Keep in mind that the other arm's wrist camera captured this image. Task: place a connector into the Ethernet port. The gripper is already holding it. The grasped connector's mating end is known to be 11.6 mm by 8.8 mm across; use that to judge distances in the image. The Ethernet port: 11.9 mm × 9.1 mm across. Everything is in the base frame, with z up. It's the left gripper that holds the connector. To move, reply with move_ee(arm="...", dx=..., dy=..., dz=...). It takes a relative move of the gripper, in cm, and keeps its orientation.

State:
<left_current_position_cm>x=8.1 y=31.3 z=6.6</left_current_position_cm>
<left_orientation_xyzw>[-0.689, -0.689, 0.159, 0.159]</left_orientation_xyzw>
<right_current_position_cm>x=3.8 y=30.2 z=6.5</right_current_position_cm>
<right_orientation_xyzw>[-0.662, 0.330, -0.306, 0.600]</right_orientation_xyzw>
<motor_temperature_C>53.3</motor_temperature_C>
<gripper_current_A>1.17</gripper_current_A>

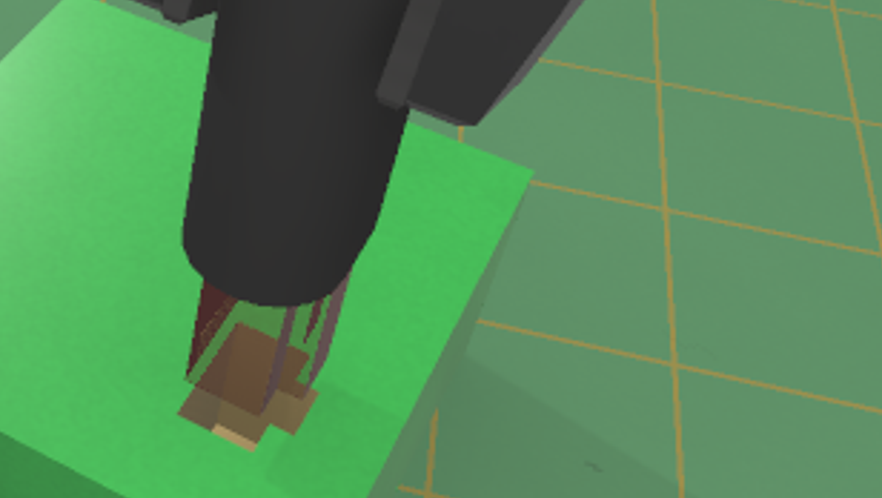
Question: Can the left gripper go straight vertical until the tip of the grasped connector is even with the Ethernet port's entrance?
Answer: move_ee(arm="left", dx=0.0, dy=0.0, dz=-0.4)
